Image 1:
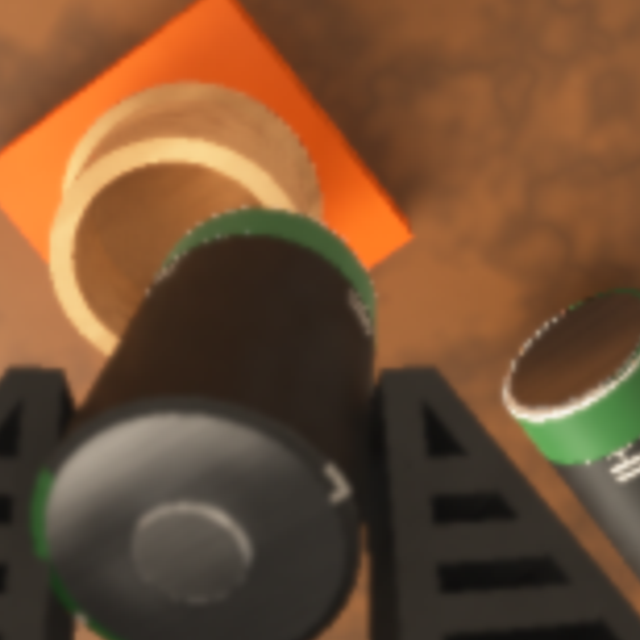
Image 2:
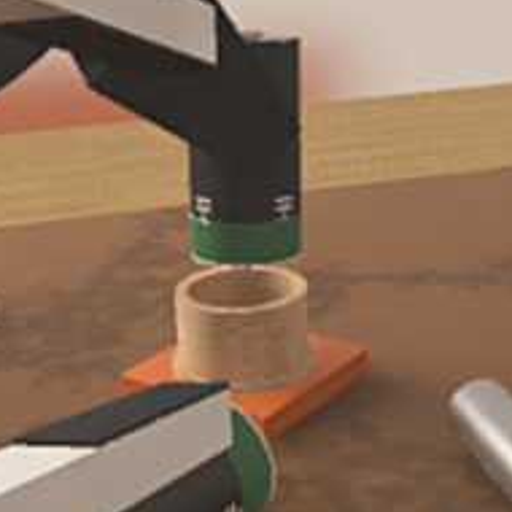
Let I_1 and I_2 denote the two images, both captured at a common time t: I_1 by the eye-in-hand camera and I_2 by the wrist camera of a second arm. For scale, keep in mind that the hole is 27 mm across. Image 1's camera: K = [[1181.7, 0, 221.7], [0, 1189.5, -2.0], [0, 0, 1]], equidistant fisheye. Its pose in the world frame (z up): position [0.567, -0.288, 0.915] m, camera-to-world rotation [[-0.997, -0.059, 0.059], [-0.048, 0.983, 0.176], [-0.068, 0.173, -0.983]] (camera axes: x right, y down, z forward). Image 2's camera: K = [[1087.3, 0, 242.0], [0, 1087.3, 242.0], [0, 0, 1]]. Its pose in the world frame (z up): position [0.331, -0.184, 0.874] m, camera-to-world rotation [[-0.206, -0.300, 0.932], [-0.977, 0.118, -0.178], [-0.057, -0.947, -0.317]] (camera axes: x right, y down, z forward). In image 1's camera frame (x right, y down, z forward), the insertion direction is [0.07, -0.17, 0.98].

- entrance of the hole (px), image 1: (177, 262)
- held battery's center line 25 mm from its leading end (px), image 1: (235, 407)

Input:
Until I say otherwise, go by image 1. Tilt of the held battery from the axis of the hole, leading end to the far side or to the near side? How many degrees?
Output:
2 deg to the far side
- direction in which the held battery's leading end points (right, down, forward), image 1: [0.14, -0.12, 0.98]

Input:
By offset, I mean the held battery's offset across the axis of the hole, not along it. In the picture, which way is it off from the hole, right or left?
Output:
right

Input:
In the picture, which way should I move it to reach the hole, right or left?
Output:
left
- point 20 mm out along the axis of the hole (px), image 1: (158, 332)
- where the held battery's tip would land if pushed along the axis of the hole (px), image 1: (268, 270)
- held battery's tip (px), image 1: (264, 312)
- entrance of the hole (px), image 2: (240, 287)
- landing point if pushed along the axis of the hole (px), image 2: (249, 303)
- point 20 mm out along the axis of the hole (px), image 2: (235, 210)
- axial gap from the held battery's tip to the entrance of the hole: 12.5 mm
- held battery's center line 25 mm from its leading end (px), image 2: (244, 148)

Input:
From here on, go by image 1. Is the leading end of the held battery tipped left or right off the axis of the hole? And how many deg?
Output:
5 deg right
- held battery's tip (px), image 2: (246, 254)
